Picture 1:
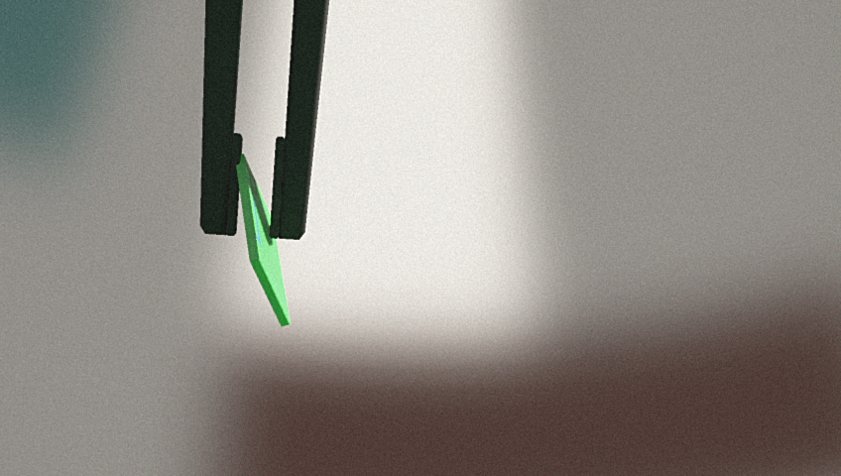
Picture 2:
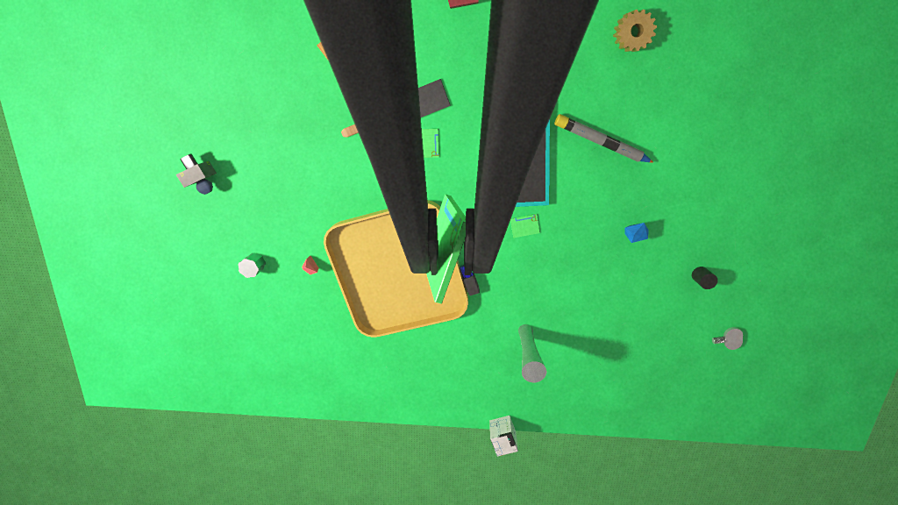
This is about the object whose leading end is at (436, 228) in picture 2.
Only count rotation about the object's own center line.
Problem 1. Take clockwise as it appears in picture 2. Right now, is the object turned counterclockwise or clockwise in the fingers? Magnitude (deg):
19 degrees clockwise
